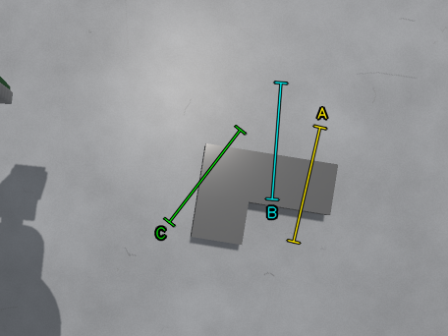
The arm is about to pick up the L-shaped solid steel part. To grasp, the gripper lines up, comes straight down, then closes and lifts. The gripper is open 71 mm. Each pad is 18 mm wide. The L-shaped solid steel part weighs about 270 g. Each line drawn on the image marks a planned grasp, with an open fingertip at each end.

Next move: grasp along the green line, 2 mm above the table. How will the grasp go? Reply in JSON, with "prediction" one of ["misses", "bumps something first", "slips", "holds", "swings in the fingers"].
{"prediction": "slips"}
